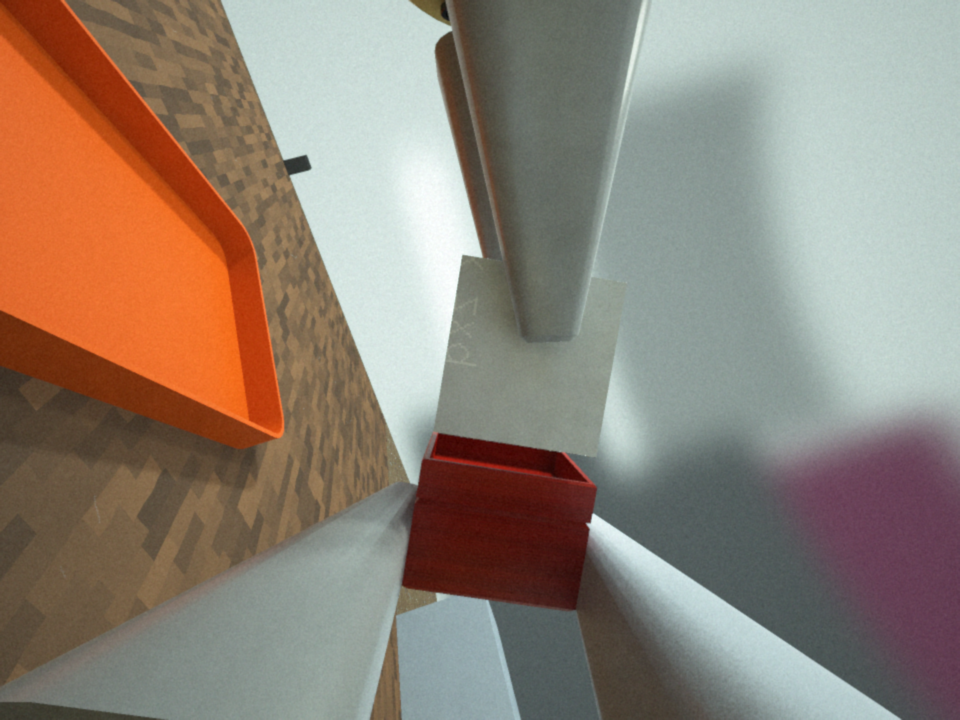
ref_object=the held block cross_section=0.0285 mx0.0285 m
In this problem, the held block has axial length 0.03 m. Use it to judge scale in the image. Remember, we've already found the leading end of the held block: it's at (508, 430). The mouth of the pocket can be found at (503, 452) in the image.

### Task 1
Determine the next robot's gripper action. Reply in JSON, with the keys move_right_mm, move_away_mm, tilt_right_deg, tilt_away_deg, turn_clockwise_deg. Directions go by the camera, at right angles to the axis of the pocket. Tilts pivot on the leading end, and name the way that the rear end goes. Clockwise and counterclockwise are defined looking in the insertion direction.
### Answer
{"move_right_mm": -0.2, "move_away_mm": 4.1, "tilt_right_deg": 0, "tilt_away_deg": 0, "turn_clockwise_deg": 0}
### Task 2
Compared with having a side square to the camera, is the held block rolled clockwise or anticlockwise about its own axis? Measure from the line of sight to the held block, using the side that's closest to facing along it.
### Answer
anticlockwise
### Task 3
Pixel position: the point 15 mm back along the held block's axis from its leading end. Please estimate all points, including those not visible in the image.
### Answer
(520, 356)
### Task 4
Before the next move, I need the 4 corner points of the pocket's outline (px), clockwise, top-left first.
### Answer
(438, 429), (558, 448), (589, 482), (429, 458)
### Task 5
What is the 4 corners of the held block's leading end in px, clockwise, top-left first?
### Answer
(442, 409), (562, 428), (596, 457), (433, 432)
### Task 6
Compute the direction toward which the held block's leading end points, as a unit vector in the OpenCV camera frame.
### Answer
[-0.16, 0.99, 0.04]
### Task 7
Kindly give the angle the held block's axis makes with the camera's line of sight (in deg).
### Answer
81°
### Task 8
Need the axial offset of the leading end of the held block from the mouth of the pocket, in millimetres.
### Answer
5.5 mm
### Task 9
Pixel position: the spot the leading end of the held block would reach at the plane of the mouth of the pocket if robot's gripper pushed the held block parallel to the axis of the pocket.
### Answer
(503, 456)
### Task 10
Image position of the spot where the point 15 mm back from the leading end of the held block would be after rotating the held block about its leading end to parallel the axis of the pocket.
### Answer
(520, 356)
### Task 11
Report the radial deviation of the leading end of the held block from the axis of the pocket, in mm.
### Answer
4.1 mm
